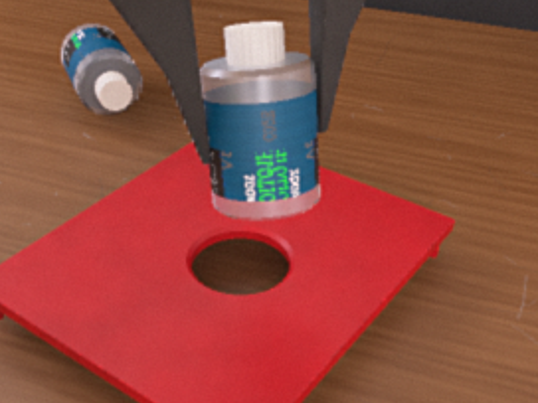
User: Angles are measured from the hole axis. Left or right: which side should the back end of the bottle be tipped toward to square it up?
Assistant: Right
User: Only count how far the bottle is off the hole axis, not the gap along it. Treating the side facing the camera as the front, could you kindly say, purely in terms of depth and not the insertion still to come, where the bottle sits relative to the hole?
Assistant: In front of it
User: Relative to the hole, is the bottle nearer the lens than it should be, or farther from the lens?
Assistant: Nearer
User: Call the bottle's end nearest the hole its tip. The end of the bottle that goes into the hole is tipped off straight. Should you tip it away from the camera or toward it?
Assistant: away
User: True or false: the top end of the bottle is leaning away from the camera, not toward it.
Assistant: True
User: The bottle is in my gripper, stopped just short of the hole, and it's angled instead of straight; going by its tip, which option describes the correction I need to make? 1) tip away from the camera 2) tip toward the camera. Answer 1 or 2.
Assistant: 1
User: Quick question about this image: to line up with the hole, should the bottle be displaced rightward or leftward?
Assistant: It should be displaced leftward.
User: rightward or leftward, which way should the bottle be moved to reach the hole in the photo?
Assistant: leftward
